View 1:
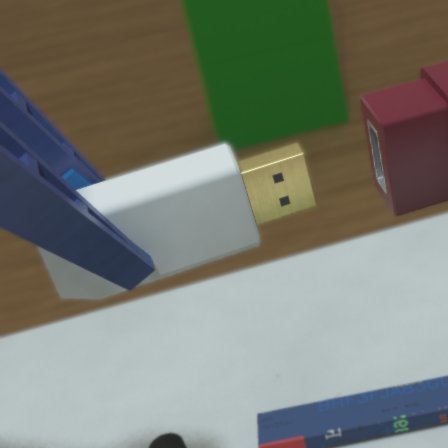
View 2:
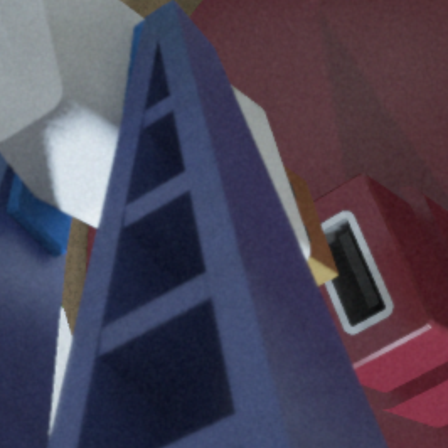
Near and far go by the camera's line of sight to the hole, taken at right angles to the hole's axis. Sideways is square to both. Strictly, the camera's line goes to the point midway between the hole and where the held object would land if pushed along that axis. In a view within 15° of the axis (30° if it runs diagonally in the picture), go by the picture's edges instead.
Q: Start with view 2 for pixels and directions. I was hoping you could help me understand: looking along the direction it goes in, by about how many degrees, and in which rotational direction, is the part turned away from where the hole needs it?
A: 3° clockwise
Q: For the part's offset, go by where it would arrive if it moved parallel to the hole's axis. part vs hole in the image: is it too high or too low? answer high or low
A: high
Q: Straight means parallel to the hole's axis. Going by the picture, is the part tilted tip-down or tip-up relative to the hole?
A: tip-down
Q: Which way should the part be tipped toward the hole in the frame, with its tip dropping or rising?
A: rising
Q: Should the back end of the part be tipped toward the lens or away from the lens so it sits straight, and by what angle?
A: Toward the lens, 2°
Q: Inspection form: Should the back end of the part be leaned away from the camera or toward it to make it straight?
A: The back end should be leaned 2° toward the camera.
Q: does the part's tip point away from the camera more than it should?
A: no
